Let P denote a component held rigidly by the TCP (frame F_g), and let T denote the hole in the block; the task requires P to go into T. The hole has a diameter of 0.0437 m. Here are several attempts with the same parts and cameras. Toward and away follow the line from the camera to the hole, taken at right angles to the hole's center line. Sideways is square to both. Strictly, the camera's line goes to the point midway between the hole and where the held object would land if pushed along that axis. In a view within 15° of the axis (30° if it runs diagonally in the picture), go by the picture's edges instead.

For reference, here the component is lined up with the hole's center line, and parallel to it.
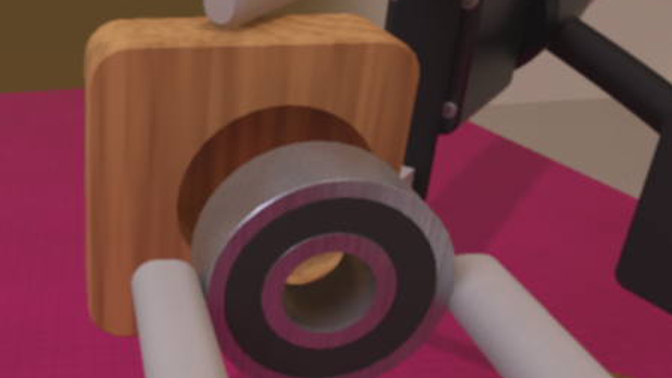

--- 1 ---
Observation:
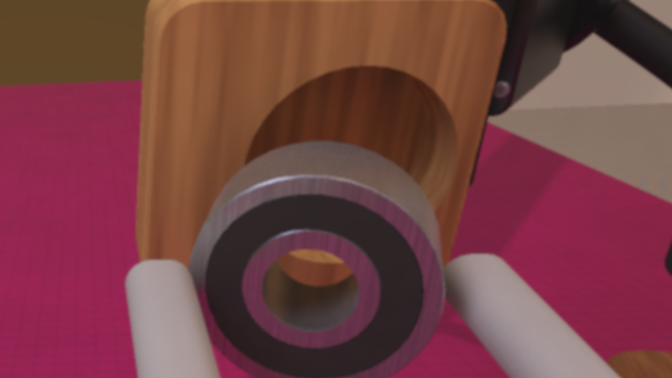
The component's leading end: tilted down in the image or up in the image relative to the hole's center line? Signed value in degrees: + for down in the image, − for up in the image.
0
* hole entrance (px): (349, 170)
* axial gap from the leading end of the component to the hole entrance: 17.4 mm

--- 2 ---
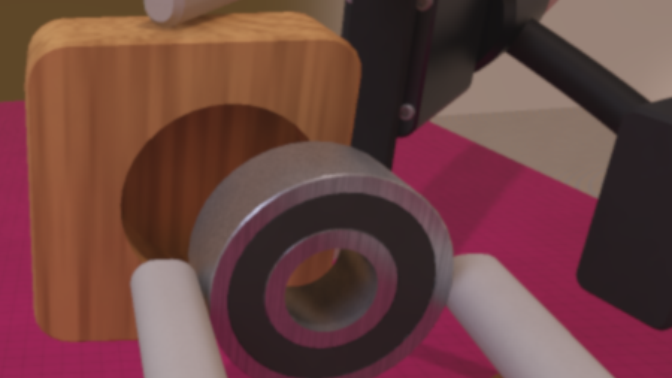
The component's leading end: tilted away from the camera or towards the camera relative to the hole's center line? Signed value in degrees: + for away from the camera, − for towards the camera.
0
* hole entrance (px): (222, 203)
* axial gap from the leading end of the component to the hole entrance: 18.3 mm

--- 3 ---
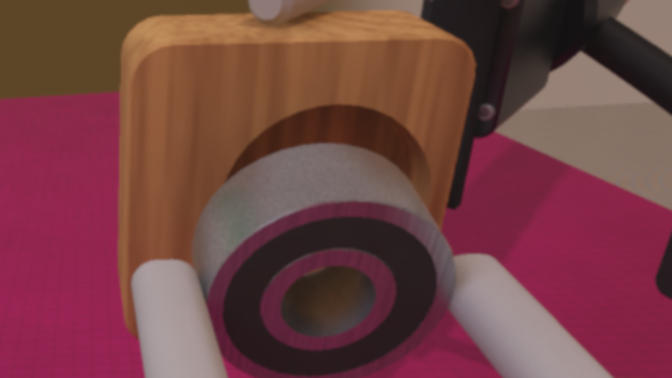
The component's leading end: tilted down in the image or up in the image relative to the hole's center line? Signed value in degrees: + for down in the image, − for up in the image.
-10
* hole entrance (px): (323, 206)
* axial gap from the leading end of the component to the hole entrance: 15.0 mm

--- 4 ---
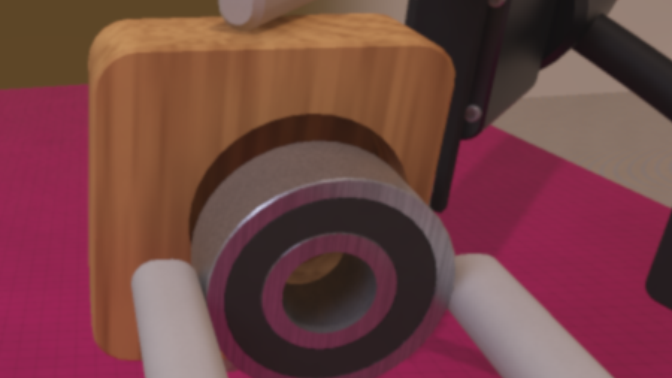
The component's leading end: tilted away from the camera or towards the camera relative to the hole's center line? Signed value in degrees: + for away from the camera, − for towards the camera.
0
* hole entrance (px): (297, 218)
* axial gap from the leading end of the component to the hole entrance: 7.0 mm

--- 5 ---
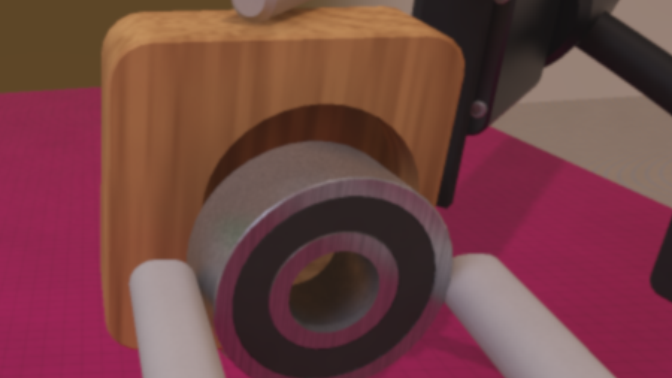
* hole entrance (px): (309, 208)
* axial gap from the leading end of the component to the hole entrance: 10.0 mm

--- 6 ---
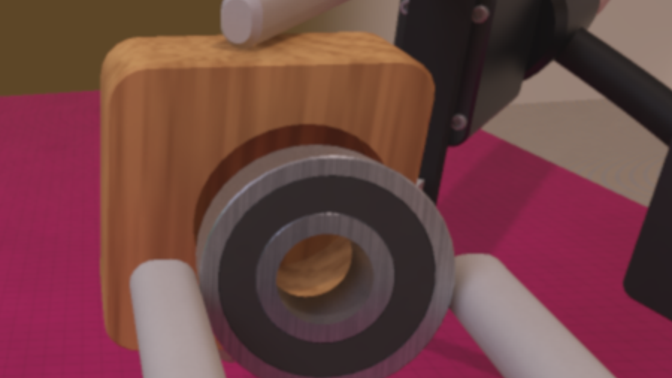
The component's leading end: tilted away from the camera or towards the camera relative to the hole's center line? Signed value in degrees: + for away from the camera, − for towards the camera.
16
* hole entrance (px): (293, 219)
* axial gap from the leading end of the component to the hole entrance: 21.1 mm

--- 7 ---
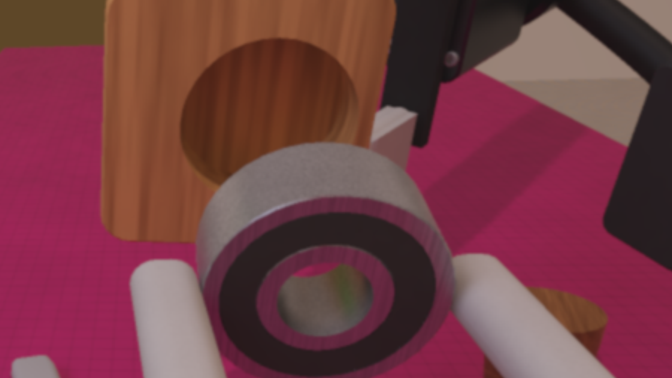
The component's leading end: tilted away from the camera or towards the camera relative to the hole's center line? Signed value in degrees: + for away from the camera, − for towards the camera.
-4
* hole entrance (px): (268, 125)
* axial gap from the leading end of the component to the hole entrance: 55.6 mm
